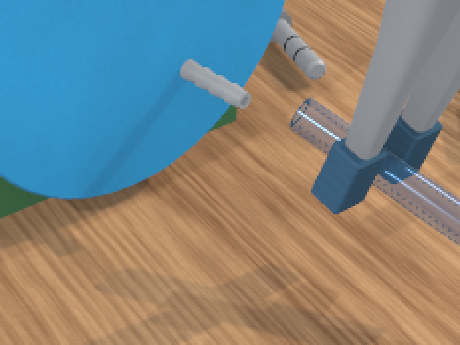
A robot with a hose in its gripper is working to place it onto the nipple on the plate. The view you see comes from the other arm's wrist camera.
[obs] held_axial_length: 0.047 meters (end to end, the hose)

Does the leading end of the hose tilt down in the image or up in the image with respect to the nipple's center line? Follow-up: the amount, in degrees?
Up, 6°

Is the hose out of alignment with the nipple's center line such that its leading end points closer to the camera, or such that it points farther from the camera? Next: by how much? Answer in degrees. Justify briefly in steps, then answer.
If it were straight, the hose would be seen about 57° from end-on
It's seen about 78° from end-on
Its rear end leans 78 - 57 = 21° farther from the camera, so its leading end points closer to the camera
Answer: Closer, 21°

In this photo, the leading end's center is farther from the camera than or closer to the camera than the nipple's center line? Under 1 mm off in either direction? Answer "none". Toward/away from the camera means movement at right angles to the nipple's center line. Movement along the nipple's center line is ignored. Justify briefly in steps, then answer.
Leading end at [300, 112], nipple at [244, 101]
Gap along the axis ≈ 13.4 mm
Pushed straight on, it lands at [257, 89]
Its miss has a component of 4.8 px farther from the camera
Scale that way ≈ 2.59 px/mm
Offset = 4.8 / 2.59 = 1.9 mm
Answer: Farther

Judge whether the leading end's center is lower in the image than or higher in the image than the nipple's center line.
Higher

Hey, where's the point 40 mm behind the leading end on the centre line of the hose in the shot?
[451, 217]

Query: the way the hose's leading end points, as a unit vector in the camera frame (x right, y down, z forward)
[-0.79, -0.57, 0.24]

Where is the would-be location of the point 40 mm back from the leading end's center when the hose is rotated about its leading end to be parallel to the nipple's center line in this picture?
[445, 191]
